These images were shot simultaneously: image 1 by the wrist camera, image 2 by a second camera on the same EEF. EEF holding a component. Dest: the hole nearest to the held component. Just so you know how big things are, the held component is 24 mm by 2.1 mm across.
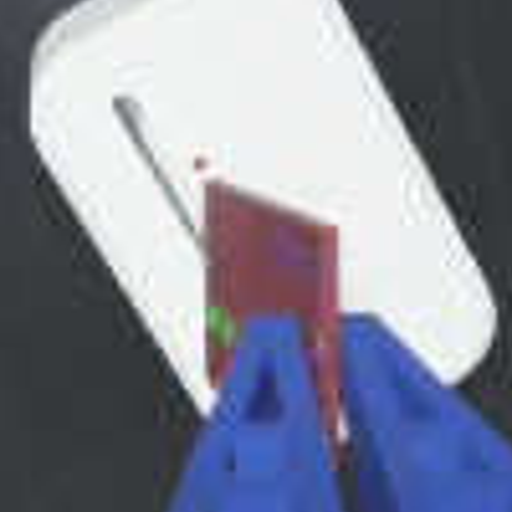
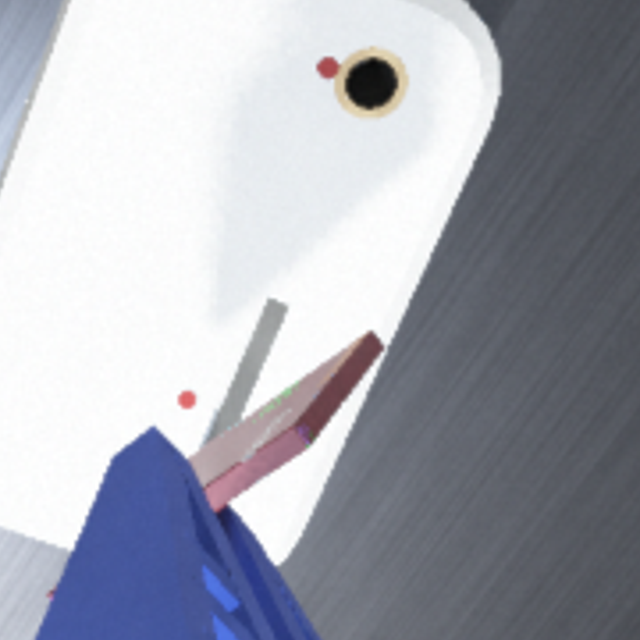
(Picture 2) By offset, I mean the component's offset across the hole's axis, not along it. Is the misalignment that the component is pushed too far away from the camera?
No
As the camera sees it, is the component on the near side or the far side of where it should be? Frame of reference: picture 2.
the near side
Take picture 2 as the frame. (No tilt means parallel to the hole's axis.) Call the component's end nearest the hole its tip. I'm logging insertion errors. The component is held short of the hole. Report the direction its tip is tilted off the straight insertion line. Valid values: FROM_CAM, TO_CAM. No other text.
FROM_CAM
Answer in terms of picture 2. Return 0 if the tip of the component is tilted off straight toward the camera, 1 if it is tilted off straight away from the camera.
1
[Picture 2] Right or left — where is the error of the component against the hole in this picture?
Right
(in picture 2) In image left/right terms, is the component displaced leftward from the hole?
No
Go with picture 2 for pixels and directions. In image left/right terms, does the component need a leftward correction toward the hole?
Yes
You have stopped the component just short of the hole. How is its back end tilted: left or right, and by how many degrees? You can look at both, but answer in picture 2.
Left, 15°
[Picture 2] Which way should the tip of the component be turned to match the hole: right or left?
Left
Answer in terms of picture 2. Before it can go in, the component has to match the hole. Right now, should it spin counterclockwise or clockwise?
counterclockwise
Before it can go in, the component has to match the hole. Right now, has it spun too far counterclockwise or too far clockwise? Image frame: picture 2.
clockwise
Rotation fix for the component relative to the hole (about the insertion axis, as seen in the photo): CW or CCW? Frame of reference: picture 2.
CCW
